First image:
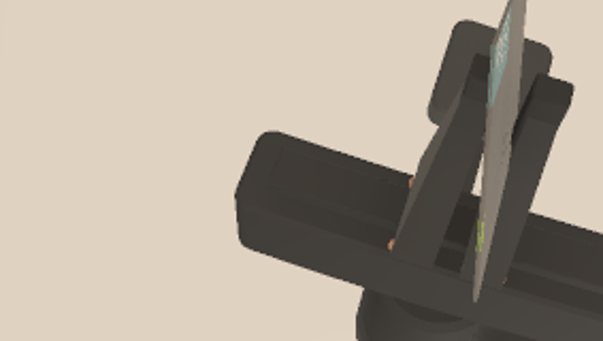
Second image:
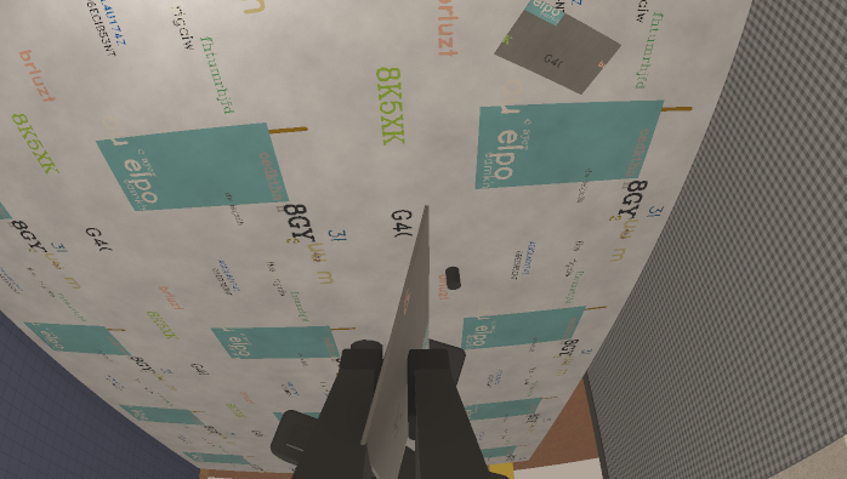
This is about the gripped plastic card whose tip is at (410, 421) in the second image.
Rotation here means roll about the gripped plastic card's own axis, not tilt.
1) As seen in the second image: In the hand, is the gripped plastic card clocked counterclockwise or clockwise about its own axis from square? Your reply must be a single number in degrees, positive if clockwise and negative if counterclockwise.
13
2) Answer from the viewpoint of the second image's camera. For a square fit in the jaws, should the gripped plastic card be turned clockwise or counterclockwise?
counterclockwise
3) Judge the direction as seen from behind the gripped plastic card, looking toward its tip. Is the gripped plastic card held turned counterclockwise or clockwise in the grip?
clockwise
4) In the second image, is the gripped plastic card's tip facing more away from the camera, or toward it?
away
